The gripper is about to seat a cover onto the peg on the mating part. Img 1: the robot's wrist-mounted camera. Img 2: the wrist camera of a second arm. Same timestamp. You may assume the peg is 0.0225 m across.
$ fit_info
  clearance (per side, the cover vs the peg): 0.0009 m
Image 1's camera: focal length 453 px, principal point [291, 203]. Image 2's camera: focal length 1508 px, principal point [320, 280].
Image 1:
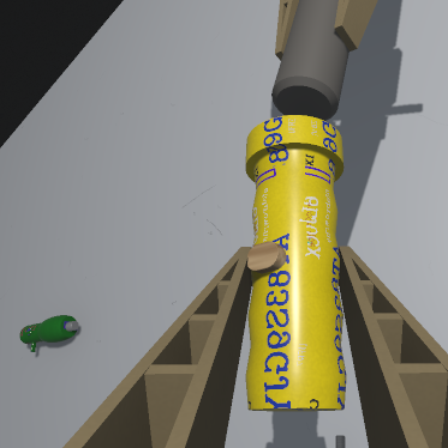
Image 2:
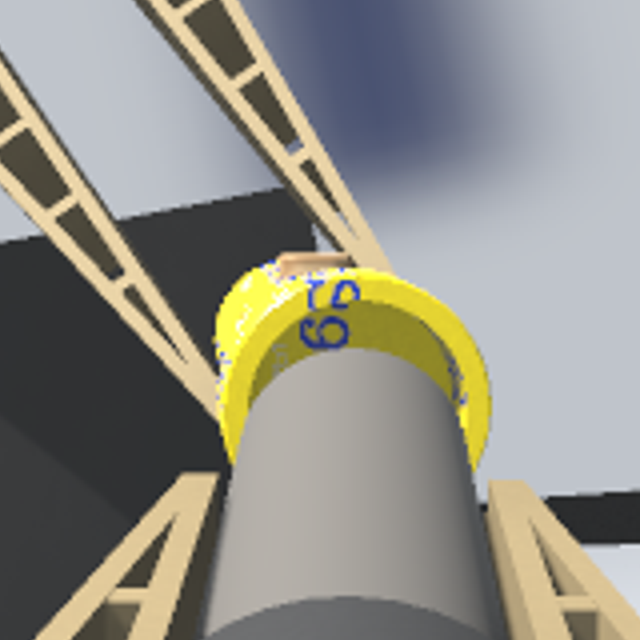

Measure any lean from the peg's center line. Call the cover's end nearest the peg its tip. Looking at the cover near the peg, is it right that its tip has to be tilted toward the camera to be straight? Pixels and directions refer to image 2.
No

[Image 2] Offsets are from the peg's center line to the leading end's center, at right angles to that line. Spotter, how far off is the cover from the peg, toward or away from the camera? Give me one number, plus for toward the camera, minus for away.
-0.7 mm

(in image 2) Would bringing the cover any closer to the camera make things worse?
No

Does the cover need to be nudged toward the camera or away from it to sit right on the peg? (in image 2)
Toward it

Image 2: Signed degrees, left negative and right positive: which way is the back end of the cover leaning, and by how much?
-8°

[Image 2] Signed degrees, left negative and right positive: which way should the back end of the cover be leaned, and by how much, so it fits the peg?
+8°
